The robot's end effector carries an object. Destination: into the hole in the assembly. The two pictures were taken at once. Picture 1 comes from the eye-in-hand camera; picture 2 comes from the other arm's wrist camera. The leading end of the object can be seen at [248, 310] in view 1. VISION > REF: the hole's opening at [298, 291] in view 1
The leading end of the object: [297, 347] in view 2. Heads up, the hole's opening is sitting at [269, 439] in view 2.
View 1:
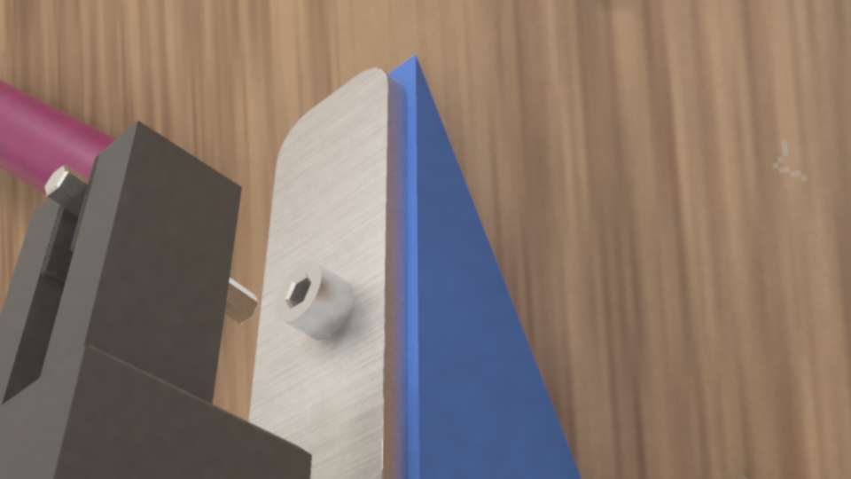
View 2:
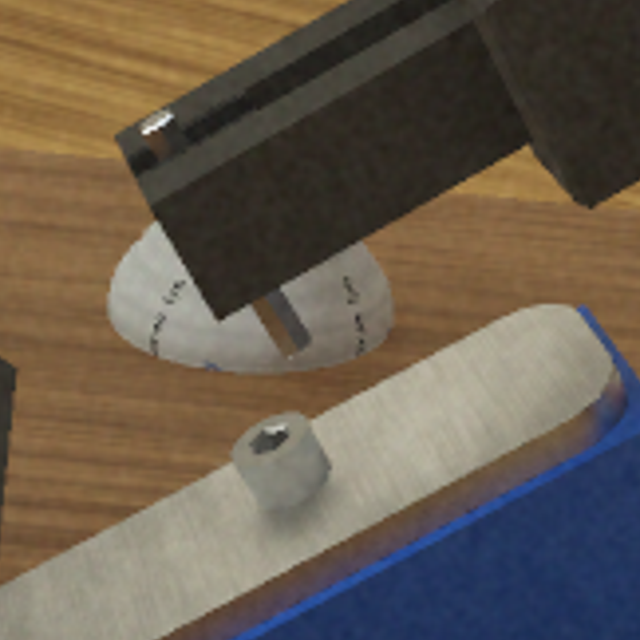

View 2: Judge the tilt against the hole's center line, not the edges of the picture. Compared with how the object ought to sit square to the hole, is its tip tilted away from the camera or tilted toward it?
Toward it
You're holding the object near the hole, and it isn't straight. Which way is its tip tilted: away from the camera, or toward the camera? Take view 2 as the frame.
toward
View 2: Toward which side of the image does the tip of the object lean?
Right
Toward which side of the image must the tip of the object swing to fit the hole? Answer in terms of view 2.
Left
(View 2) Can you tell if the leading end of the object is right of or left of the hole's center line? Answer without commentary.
right
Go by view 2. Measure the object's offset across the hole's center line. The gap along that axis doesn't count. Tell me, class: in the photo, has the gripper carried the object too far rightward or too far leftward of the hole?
It has carried it too far rightward.
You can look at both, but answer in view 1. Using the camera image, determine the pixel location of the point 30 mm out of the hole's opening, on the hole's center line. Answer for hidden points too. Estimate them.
[128, 193]
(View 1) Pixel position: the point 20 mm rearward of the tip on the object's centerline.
[135, 233]
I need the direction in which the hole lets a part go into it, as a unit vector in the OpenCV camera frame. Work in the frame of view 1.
[0.68, 0.46, 0.57]
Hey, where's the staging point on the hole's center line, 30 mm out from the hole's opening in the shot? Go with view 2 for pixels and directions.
[153, 235]
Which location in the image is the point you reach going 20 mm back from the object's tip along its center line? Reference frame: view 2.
[210, 209]
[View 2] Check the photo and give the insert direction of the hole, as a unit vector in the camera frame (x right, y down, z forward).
[0.41, 0.74, 0.53]
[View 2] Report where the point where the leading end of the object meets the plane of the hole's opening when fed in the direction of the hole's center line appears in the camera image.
[329, 405]
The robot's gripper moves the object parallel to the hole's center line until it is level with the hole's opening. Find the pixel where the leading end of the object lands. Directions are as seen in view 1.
[296, 335]
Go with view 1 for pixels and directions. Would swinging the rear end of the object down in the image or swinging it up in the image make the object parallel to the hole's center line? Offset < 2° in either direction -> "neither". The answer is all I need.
down
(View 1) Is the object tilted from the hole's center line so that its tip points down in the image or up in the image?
down
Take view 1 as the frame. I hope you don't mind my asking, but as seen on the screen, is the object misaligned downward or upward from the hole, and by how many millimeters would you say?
Downward, 6 mm
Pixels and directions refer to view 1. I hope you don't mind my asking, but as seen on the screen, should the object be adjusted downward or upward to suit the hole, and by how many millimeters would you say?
Upward, 6 mm
